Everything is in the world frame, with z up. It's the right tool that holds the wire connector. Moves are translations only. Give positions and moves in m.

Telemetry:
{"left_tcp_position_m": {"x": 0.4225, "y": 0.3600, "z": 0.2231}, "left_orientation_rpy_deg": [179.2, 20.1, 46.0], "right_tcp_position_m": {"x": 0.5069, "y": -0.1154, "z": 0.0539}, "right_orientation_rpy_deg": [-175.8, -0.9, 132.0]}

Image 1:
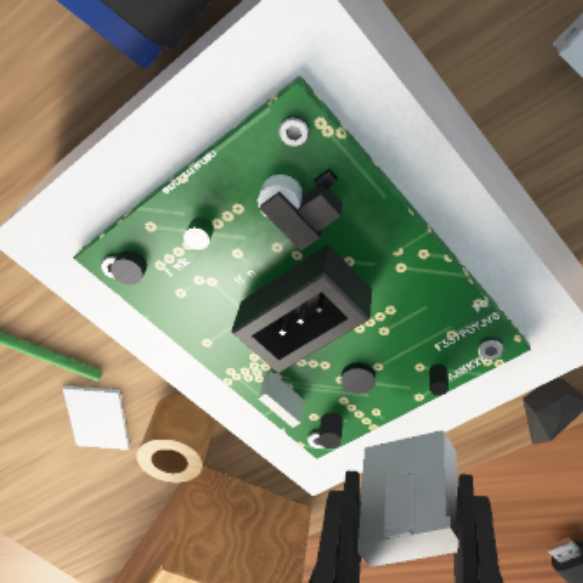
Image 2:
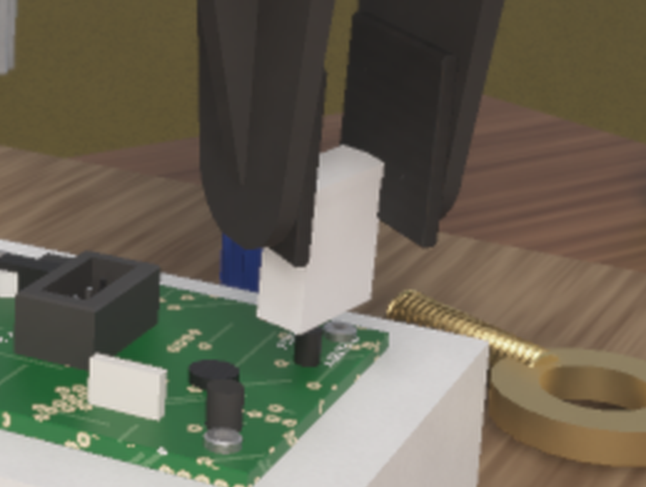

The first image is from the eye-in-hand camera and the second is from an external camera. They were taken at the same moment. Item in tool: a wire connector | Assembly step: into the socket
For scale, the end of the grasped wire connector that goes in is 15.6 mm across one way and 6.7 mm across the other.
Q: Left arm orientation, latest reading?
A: [179.2, 20.1, 46.0]
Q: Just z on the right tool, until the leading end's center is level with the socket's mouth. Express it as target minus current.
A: {"x": 0.0000, "y": 0.0000, "z": -0.0026}
